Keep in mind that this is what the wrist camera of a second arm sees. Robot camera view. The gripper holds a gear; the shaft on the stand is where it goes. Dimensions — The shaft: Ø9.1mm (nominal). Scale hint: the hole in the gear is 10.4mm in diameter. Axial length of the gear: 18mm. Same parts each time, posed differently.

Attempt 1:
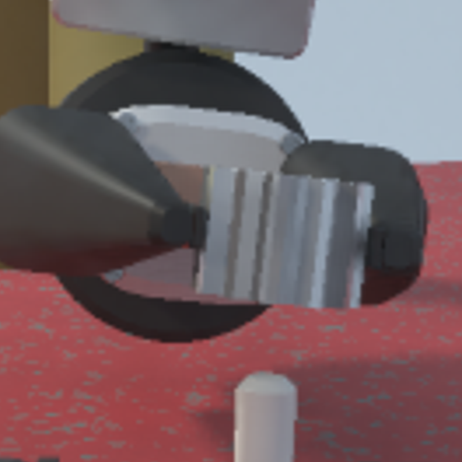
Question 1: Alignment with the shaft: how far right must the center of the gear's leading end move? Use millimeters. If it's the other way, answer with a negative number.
-0.6
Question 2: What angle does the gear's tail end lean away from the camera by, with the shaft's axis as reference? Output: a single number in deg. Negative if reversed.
4
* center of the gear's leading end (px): (274, 298)
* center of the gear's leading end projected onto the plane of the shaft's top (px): (270, 379)
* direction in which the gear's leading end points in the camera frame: [-0.11, 0.98, 0.18]

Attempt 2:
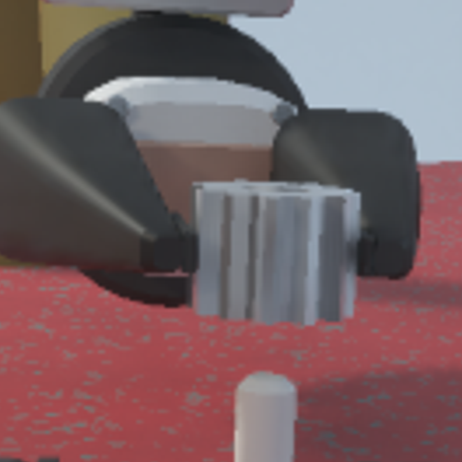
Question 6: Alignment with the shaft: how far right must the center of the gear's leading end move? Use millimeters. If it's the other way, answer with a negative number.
0.0
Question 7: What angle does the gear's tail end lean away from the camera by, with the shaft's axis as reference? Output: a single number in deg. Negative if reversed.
0
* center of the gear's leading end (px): (270, 310)
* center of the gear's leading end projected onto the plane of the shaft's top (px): (267, 376)
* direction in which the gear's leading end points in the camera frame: [-0.05, 0.96, 0.26]

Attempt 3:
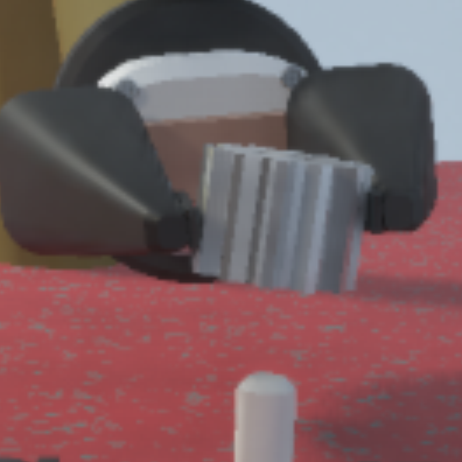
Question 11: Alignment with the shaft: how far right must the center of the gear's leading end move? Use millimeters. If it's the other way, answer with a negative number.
0.0
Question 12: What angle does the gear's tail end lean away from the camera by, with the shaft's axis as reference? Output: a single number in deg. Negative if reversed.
0
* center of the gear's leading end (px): (271, 277)
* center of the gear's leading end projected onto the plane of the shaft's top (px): (267, 376)
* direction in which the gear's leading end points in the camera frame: [-0.14, 0.96, 0.26]

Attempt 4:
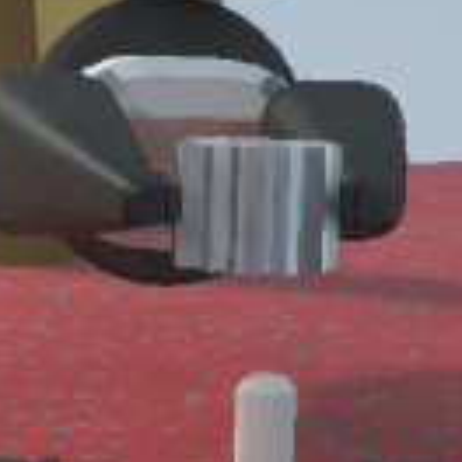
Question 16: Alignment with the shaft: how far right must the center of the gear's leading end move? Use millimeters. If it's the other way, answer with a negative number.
2.8
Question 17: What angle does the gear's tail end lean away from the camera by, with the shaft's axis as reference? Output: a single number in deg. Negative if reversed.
1
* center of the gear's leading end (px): (253, 264)
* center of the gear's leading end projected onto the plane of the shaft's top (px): (249, 371)
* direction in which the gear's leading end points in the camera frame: [-0.03, 0.97, 0.25]

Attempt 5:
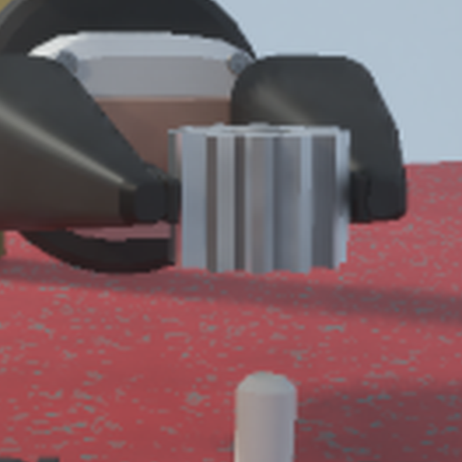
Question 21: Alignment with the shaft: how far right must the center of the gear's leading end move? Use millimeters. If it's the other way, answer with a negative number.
2.1
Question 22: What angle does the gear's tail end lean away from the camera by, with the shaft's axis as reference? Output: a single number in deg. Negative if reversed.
-1
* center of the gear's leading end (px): (258, 261)
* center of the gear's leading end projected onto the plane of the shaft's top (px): (252, 394)
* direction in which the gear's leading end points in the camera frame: [-0.01, 0.96, 0.27]
